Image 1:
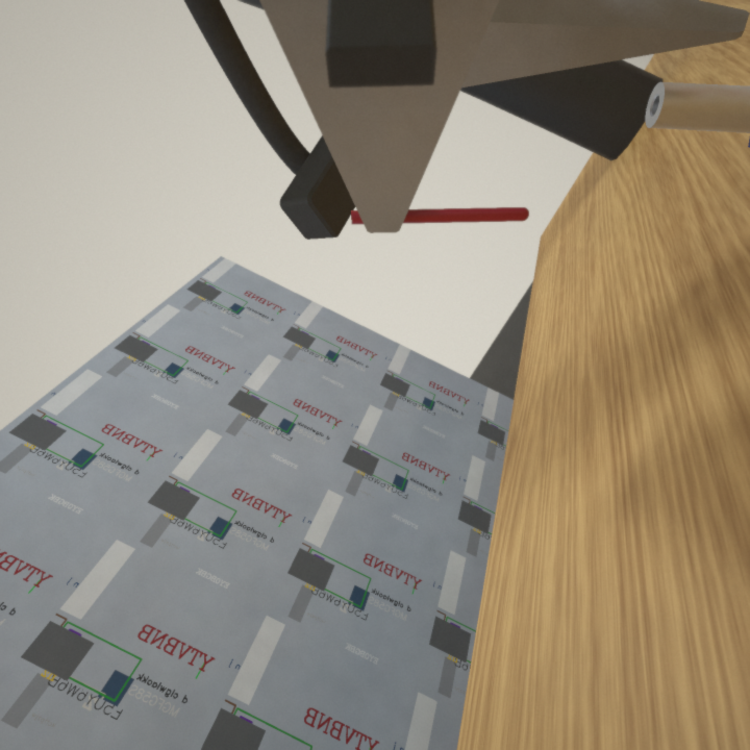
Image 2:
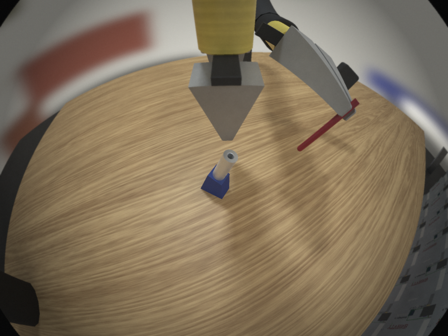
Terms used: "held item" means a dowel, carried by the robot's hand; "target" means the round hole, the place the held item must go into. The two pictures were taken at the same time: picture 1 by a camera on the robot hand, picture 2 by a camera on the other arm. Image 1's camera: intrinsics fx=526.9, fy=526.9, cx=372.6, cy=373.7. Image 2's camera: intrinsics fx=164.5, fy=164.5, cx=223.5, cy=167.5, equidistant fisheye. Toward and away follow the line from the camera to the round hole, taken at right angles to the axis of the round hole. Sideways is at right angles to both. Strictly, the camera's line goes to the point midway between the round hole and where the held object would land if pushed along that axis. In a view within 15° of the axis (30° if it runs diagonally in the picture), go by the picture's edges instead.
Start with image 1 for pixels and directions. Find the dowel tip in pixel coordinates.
(529, 214)
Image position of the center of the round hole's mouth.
(654, 105)
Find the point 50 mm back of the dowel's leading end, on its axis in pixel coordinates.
(375, 217)
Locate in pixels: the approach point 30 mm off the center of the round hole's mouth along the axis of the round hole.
(562, 100)
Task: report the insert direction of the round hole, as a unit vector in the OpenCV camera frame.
[0.99, 0.09, -0.07]
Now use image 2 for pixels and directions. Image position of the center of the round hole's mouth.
(230, 155)
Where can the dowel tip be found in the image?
(297, 150)
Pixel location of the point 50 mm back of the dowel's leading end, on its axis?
(349, 108)
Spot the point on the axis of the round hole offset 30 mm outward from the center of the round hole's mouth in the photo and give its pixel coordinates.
(244, 133)
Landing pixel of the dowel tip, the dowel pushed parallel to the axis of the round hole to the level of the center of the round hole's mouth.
(271, 173)
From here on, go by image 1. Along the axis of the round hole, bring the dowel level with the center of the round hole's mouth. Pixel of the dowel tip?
(652, 222)
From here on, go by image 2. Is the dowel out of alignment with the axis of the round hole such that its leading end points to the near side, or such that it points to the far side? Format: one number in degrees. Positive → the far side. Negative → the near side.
-4
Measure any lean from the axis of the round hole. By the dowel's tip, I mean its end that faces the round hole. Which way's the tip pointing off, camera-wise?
Toward the camera.
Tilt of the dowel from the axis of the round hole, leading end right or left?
left
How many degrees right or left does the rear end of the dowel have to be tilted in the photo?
5° left.
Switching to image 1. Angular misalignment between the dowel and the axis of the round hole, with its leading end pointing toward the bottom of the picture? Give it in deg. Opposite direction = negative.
-4
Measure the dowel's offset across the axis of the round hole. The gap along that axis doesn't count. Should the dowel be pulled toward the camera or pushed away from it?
pushed
